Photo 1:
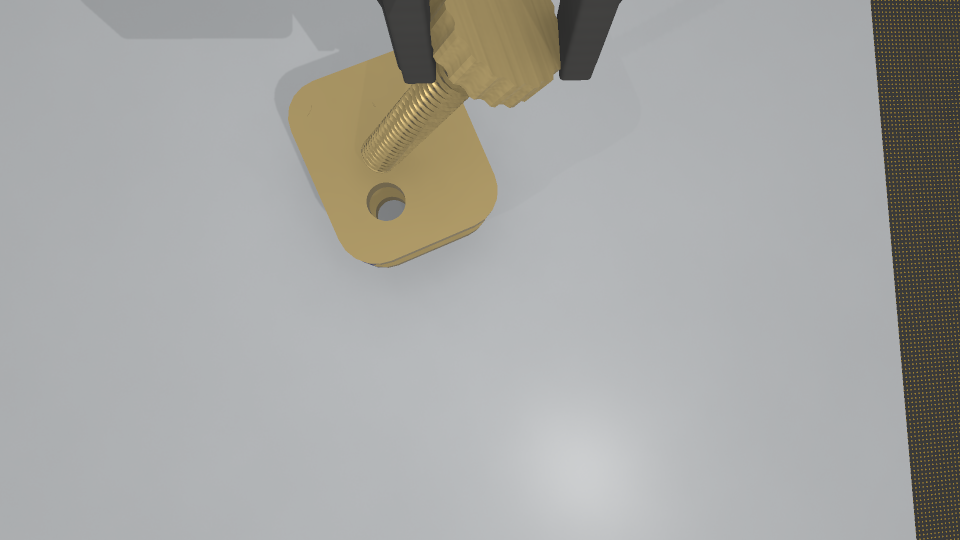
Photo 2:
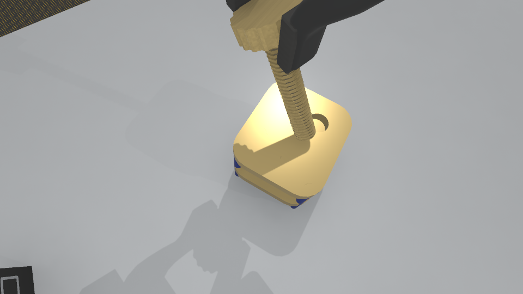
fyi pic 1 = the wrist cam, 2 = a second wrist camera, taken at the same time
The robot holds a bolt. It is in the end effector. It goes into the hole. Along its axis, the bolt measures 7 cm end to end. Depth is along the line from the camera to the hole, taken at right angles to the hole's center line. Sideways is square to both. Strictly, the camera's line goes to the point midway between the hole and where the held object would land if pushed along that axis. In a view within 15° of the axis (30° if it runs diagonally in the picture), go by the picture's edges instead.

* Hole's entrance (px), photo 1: (386, 201)
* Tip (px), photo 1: (378, 156)
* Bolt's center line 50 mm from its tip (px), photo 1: (456, 72)
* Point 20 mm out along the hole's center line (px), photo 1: (378, 188)
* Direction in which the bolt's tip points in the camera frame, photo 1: [-0.54, 0.18, 0.82]
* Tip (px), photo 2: (305, 133)
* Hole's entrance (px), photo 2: (318, 122)
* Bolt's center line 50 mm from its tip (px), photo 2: (281, 55)
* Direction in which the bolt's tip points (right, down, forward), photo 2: [0.32, 0.60, 0.73]
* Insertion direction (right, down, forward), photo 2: [-0.08, 0.38, 0.92]
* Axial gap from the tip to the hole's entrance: 5.0 mm
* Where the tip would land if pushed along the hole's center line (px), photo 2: (303, 137)
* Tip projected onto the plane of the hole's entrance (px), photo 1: (380, 160)

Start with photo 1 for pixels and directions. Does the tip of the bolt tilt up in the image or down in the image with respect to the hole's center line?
Down

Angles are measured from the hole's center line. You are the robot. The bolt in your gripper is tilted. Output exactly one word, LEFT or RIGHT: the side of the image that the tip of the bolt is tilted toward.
LEFT

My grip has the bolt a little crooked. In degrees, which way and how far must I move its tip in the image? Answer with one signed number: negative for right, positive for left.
-27°

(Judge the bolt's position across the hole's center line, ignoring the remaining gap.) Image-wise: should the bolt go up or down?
Down

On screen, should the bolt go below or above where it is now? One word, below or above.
below

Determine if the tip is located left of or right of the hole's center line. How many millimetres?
Left, 2.0 mm

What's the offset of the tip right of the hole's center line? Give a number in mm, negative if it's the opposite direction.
-2.0

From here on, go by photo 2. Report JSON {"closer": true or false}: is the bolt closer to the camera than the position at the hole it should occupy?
{"closer": true}

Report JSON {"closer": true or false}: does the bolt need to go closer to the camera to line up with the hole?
{"closer": false}
